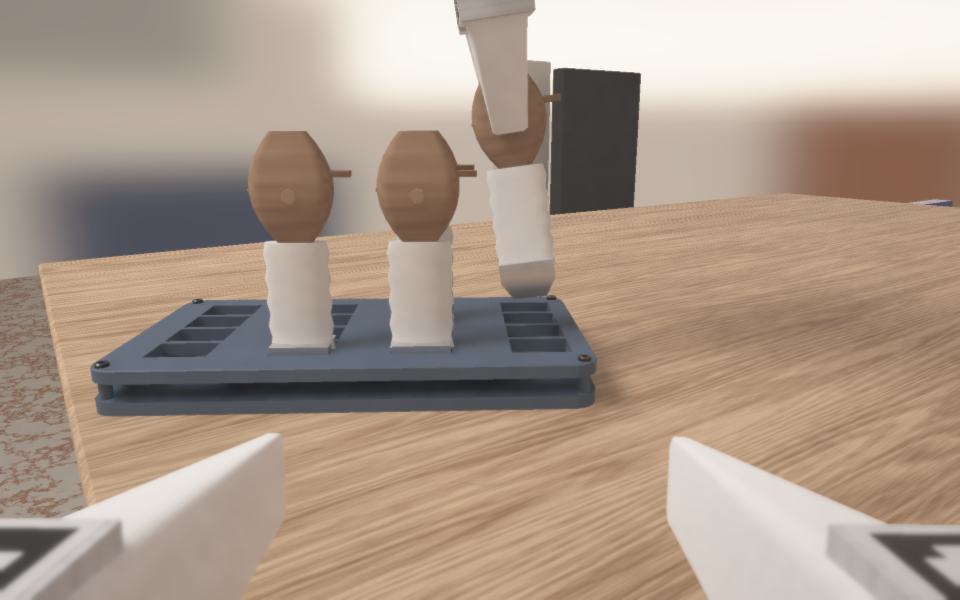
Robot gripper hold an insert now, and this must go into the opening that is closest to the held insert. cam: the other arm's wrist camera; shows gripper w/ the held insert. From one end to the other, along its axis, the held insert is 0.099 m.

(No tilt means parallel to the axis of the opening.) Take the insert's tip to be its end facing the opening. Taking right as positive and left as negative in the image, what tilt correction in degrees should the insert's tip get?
-8°
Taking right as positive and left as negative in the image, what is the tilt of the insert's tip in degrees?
8°
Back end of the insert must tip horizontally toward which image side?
Right
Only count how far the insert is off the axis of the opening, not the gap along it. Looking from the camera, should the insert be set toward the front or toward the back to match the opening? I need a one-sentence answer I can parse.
It should be set toward the front.
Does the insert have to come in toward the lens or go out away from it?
in
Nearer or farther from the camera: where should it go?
nearer
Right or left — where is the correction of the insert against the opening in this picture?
Right
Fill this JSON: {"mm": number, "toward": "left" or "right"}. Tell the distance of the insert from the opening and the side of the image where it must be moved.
{"mm": 2, "toward": "right"}
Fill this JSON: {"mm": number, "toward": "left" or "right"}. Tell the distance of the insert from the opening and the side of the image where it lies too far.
{"mm": 2, "toward": "left"}
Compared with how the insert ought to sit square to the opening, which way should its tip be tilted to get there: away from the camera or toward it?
Away from the camera
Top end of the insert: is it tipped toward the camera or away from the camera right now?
away
